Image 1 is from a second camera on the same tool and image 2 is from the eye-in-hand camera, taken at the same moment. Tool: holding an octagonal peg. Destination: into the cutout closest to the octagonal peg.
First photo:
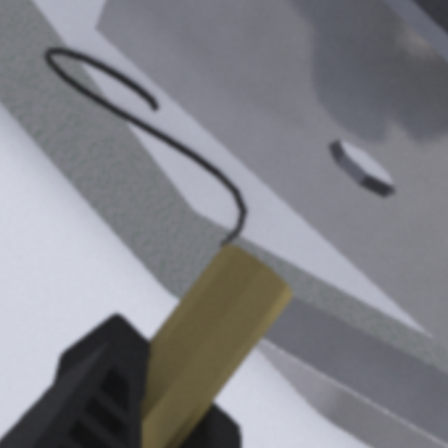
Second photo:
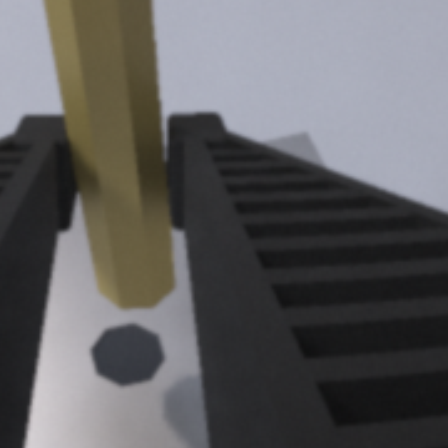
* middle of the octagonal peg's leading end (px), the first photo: x=259, y=269
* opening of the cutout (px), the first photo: x=361, y=169
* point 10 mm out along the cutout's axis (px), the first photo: x=325, y=213
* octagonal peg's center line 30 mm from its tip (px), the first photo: x=144, y=418
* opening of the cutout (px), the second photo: x=127, y=354
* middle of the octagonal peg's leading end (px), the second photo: x=136, y=277
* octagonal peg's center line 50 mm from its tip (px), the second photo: x=106, y=53
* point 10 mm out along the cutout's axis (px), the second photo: x=125, y=326
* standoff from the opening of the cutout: 24.5 mm
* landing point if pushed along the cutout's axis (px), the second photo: x=140, y=350
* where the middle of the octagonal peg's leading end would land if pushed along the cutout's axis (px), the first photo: x=350, y=159
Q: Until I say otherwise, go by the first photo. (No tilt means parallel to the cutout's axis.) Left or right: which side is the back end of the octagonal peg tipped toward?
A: Right
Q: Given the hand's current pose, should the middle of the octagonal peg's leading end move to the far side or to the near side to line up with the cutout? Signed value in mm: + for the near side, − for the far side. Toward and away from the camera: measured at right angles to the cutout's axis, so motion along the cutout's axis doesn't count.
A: -0.3
